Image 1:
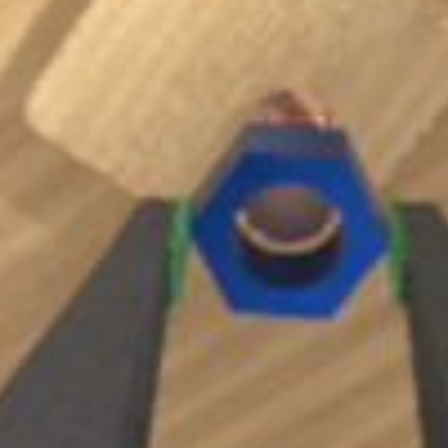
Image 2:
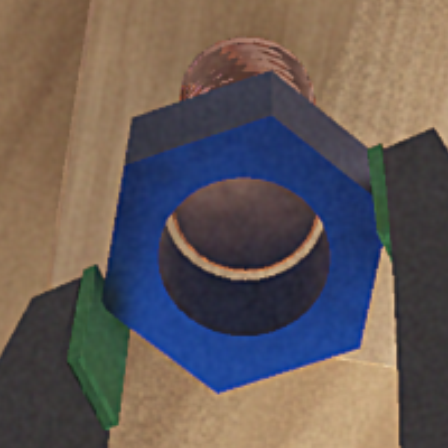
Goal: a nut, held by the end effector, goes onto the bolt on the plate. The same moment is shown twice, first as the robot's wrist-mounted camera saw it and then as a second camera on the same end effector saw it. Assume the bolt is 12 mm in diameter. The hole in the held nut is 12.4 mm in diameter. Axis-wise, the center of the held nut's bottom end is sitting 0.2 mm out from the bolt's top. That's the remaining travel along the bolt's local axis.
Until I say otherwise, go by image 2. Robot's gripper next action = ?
It's lined up and straight, so slide it straight on.
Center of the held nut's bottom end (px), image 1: (288, 202)
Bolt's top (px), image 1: (288, 201)
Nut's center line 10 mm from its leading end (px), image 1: (288, 237)
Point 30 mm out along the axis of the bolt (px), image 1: (286, 319)
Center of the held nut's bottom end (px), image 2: (245, 204)
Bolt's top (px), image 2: (245, 205)
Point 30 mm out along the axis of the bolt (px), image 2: (243, 382)
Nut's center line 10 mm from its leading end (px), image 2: (244, 257)
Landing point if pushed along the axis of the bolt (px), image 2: (245, 204)
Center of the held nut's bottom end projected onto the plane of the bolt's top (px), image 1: (288, 201)

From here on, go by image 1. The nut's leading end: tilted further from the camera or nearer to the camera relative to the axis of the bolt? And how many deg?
0°
